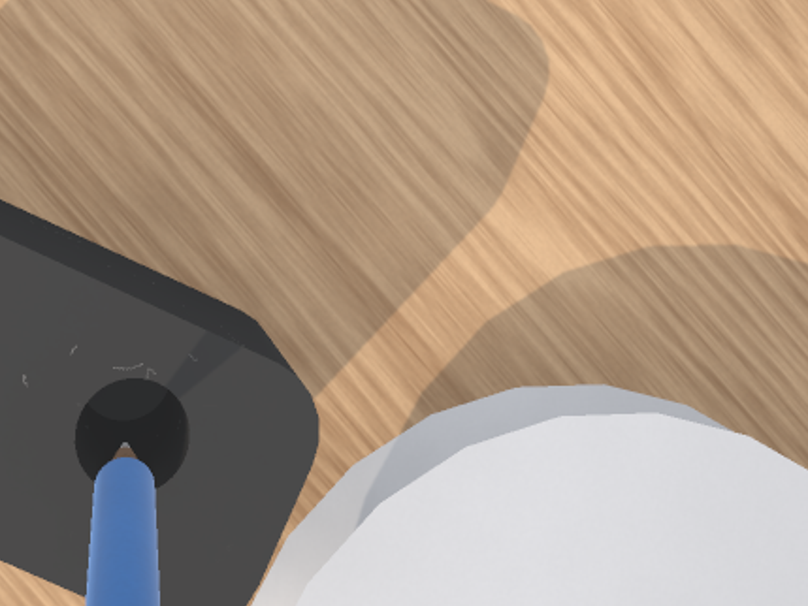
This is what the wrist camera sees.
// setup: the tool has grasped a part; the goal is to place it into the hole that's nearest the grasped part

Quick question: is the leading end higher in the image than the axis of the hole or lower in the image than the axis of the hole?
Lower

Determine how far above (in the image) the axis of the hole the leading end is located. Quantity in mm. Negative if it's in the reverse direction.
-0.7

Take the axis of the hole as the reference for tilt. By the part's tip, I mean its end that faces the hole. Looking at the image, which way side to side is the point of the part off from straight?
Right

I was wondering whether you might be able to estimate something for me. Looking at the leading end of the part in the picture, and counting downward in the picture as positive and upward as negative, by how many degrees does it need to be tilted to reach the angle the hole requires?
+4.5°

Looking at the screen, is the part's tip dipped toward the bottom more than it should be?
No

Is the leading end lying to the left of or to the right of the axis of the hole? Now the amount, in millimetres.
Left, 1.0 mm

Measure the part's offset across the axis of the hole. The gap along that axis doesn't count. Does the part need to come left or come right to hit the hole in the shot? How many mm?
Right, 1.0 mm
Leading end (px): (125, 445)
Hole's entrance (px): (132, 436)
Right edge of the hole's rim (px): (189, 434)
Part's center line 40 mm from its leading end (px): (123, 574)
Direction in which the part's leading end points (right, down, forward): [-0.11, 0.02, 0.99]

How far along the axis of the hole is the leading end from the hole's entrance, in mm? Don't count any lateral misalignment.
Hard to tell when looking along the axis: roughly 0 to 7 mm. A look from the side would settle it.
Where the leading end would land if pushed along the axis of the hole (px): (124, 442)
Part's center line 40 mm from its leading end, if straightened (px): (134, 541)
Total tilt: 4.7 degrees
